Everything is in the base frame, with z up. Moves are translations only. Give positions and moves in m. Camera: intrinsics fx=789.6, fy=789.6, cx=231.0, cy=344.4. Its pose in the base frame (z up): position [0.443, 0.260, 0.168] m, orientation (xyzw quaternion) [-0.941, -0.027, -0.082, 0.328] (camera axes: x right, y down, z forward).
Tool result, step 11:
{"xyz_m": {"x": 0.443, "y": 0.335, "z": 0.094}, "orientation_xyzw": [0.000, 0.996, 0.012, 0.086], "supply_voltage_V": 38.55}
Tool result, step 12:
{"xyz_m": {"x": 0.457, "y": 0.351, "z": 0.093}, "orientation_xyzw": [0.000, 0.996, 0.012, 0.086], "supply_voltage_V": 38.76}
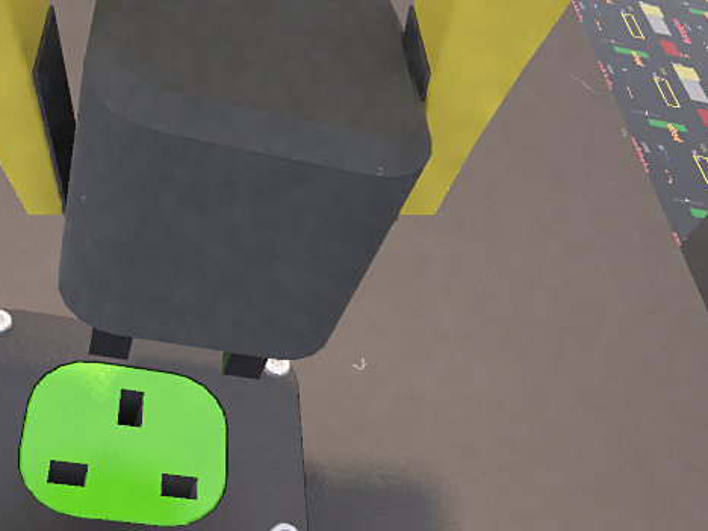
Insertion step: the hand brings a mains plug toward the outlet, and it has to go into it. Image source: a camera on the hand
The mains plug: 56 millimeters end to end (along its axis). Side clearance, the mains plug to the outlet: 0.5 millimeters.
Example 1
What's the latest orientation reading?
[0.000, 0.996, 0.012, 0.086]
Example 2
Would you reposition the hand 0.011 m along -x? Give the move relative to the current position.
{"x": -0.011, "y": 0.000, "z": 0.000}
